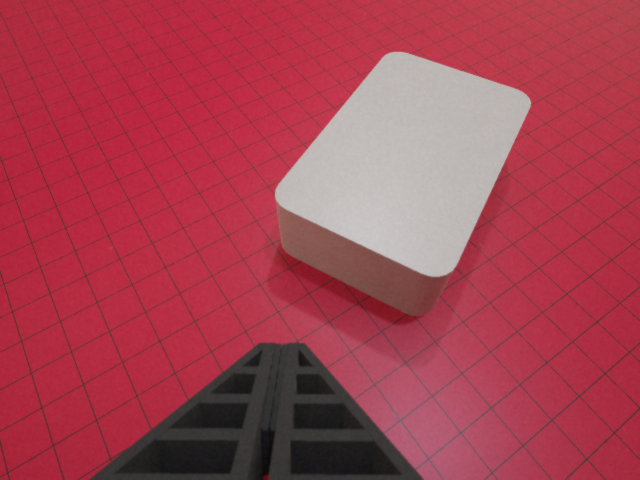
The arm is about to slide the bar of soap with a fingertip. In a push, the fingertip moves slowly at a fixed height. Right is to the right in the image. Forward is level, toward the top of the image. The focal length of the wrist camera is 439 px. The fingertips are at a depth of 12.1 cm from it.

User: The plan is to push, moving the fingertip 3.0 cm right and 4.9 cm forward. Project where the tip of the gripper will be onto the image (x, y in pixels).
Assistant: (379, 218)

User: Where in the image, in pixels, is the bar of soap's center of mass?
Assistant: (406, 169)

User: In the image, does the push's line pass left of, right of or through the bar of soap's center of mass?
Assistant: Through it

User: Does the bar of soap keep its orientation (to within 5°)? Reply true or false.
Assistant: true

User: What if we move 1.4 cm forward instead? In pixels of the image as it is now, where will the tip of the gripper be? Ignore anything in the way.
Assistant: (284, 316)
